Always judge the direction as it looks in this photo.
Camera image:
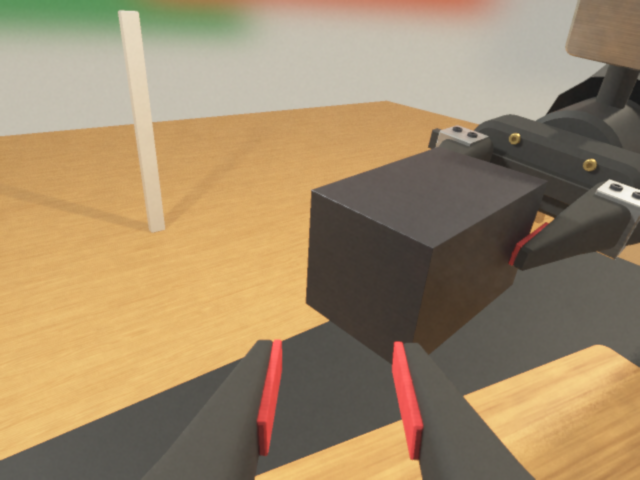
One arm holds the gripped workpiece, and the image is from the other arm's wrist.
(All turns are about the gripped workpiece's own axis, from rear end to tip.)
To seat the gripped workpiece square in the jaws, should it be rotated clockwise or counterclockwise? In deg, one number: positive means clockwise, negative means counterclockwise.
4
